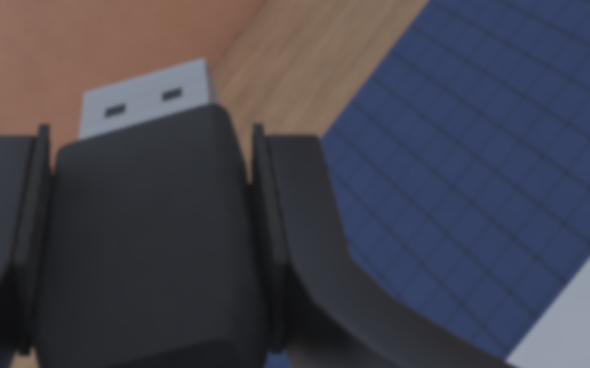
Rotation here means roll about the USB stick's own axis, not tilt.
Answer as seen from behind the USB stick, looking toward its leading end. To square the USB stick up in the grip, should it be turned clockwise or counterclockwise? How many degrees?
clockwise, 18°
